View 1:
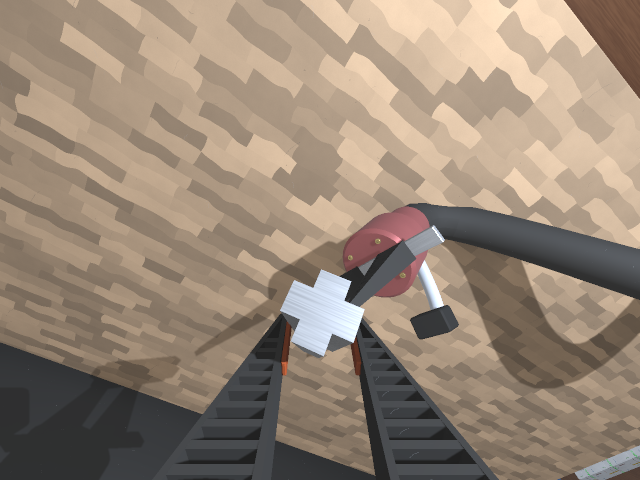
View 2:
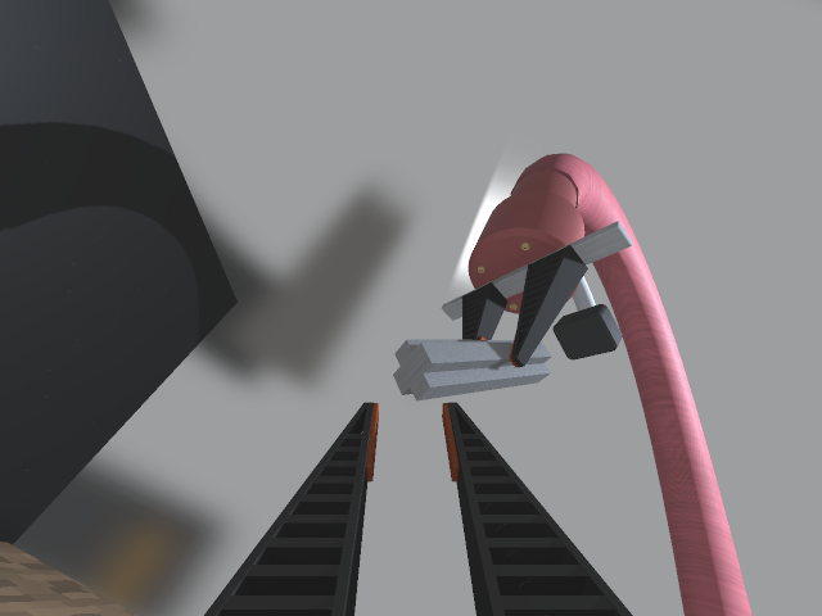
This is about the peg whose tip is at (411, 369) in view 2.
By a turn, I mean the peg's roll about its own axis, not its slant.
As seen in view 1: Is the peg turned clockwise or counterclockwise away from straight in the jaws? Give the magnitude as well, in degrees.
Clockwise, 23°
